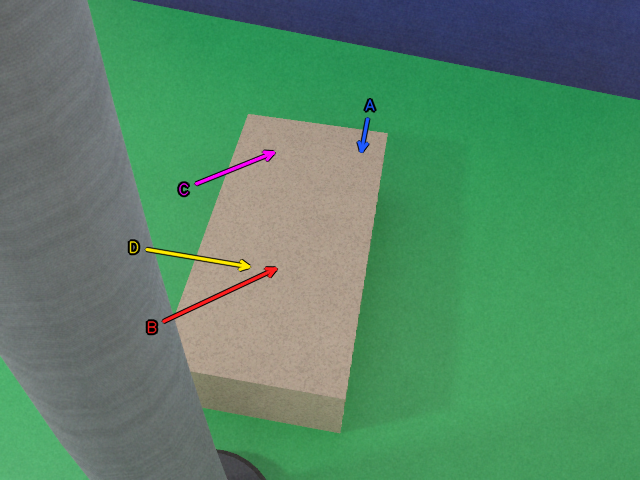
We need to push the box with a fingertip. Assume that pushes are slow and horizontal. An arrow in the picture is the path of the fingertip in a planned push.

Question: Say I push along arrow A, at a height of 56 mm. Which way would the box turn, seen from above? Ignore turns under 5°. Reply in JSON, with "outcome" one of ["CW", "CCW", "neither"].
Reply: {"outcome": "neither"}
